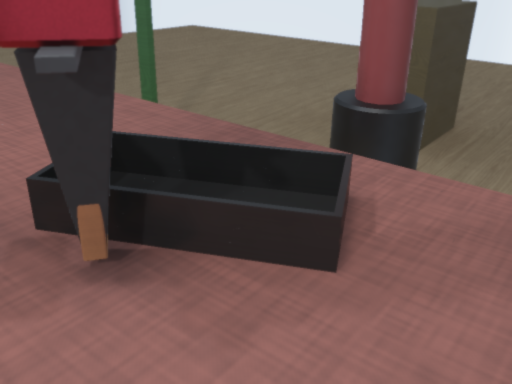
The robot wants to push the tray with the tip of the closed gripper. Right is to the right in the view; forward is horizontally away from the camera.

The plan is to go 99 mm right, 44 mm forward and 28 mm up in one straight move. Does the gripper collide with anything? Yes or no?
Yes
